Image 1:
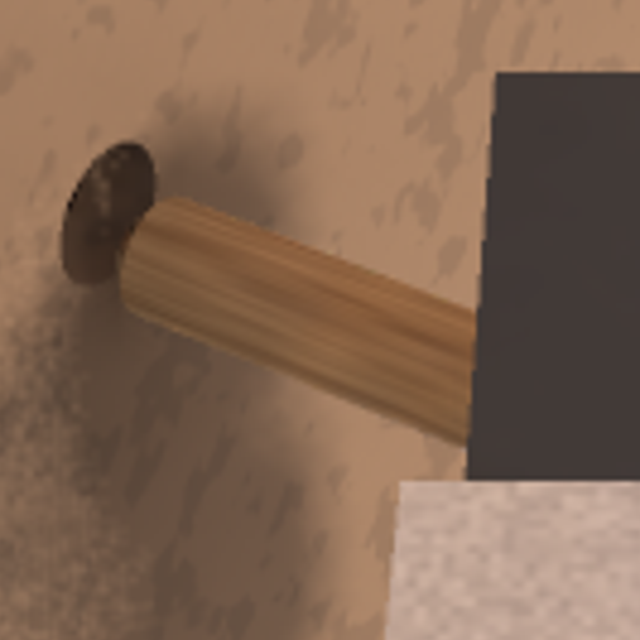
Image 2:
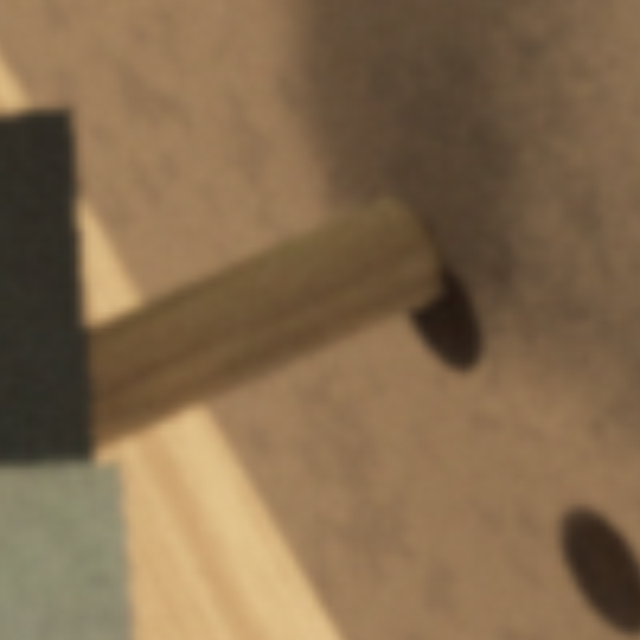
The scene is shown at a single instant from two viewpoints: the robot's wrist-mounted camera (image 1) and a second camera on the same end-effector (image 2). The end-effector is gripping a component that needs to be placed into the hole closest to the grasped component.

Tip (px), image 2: (418, 244)
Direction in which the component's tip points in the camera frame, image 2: [0.89, -0.34, 0.31]
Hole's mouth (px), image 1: (108, 214)
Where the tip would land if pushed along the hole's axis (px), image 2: (420, 243)
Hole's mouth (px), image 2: (440, 311)
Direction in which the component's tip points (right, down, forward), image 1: [-0.85, -0.28, 0.44]

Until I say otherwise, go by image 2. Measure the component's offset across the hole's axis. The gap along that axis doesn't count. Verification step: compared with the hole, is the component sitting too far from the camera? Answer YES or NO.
NO

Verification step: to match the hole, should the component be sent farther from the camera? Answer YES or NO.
YES
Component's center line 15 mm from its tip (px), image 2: (186, 347)
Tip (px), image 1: (143, 249)
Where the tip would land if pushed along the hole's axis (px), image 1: (141, 248)
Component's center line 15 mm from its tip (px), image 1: (400, 352)

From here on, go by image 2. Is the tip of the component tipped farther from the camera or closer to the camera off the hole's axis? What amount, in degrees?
0 deg

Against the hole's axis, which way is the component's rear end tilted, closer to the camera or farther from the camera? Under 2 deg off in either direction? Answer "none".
none

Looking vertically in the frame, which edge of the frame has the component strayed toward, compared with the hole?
The top edge

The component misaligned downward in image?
No
